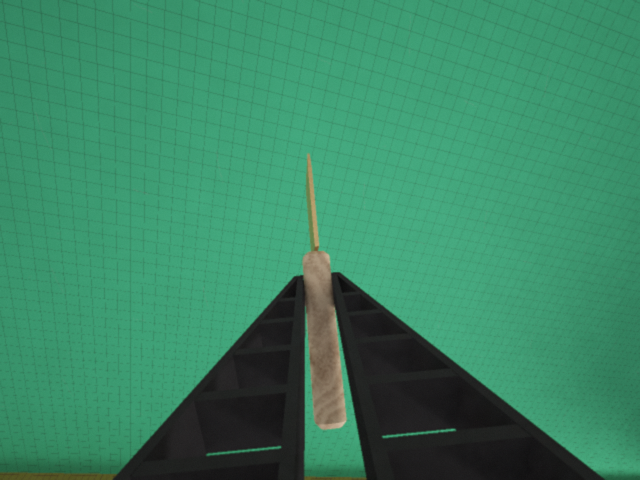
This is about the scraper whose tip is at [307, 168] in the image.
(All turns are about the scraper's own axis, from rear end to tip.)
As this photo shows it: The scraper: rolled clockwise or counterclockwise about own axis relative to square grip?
clockwise

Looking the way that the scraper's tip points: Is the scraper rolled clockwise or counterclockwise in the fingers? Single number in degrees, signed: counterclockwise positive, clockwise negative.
-5

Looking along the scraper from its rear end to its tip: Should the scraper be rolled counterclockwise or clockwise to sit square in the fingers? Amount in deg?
counterclockwise, 5 degrees
